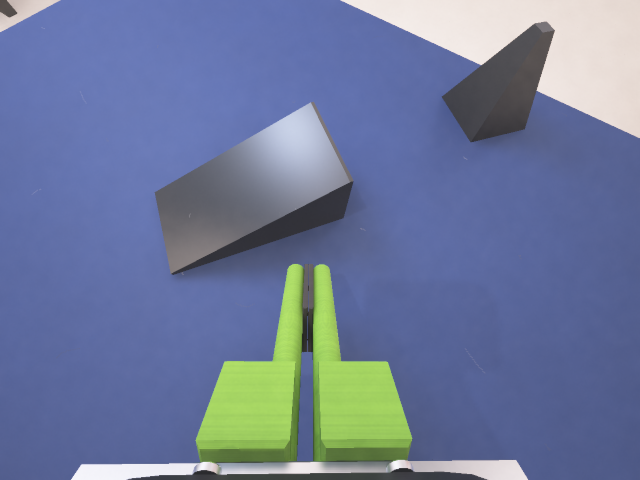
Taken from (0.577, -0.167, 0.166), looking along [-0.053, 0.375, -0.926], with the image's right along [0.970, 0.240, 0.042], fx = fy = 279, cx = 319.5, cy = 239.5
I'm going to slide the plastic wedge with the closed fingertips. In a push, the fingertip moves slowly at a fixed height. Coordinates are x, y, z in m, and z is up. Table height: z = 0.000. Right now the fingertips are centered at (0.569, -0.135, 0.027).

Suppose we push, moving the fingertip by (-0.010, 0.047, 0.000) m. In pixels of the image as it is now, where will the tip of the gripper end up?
(312, 200)

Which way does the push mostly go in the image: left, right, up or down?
up

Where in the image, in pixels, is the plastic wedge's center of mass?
(270, 187)

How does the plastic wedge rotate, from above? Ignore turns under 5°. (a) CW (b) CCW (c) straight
b
